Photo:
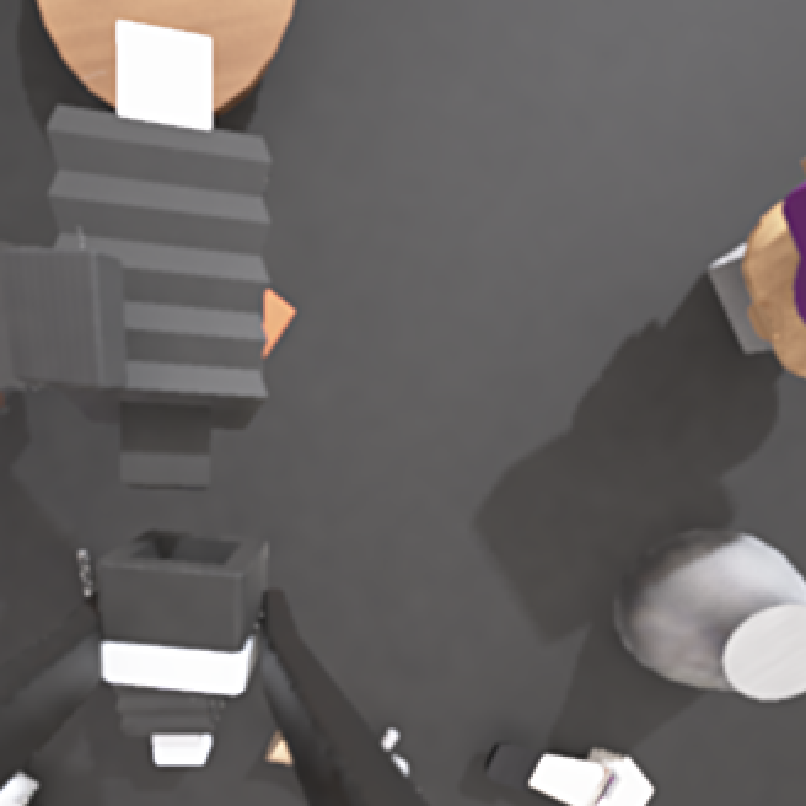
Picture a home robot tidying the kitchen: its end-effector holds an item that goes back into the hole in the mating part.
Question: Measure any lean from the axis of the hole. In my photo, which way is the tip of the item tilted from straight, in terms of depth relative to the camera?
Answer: Toward the camera
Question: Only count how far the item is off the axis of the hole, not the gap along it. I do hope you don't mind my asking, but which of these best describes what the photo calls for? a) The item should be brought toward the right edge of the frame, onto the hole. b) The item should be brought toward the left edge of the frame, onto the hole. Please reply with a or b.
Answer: a
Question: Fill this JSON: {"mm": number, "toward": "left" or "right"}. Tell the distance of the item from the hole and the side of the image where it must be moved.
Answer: {"mm": 4, "toward": "right"}
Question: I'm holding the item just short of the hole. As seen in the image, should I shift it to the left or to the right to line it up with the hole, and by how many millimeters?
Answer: To the right, 4 mm
